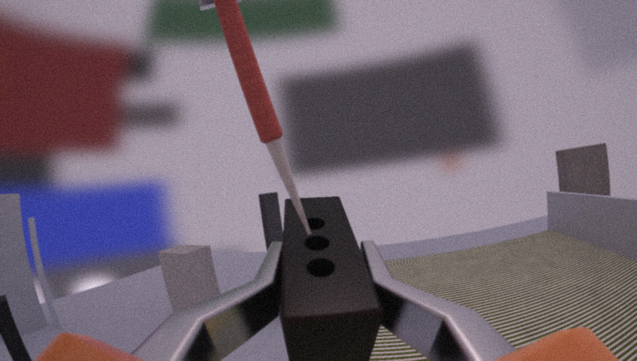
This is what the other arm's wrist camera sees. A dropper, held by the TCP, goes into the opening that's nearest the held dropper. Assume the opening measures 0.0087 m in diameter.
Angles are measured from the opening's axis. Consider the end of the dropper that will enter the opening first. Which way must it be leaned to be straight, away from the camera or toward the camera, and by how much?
Away from the camera, 9°
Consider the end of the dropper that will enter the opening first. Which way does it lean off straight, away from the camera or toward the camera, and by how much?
Toward the camera, 9°
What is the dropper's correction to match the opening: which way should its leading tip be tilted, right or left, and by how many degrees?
Left, 19 degrees
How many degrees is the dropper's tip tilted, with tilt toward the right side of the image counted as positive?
19°
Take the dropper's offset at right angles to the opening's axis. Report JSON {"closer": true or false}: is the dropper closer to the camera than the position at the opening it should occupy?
{"closer": false}
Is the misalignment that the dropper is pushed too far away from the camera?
Yes
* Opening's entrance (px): (316, 242)
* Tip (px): (309, 233)
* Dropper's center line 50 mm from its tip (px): (254, 88)
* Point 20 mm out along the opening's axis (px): (316, 189)
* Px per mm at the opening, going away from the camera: 1.8
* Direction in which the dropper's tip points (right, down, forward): [0.33, 0.92, 0.22]
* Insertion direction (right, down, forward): [0.00, 0.93, 0.36]
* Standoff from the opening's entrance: 0.0031 m
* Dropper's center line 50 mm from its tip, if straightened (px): (306, 75)
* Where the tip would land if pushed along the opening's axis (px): (309, 241)
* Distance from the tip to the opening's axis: 0.0026 m
